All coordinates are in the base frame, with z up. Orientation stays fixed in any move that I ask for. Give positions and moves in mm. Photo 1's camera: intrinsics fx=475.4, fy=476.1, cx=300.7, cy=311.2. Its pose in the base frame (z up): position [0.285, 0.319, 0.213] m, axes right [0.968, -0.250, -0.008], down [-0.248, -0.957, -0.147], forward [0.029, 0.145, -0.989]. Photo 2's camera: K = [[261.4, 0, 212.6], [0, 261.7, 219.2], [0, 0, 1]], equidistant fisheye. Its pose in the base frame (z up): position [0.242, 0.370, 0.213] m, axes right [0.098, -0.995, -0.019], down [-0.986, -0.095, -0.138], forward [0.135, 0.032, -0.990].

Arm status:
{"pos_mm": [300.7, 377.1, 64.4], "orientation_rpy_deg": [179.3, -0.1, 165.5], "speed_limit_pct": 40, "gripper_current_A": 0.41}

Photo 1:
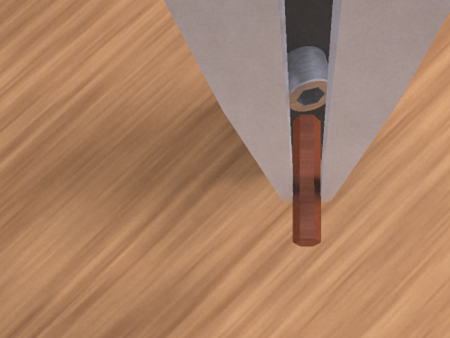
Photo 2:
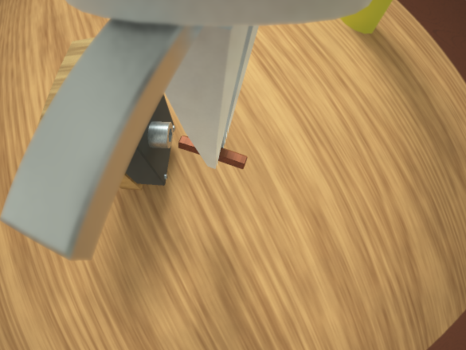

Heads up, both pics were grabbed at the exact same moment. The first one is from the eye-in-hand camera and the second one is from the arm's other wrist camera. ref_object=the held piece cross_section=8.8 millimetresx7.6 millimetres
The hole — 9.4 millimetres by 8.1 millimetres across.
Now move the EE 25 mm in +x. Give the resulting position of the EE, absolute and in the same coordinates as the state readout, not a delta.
[325.7, 377.1, 64.4]
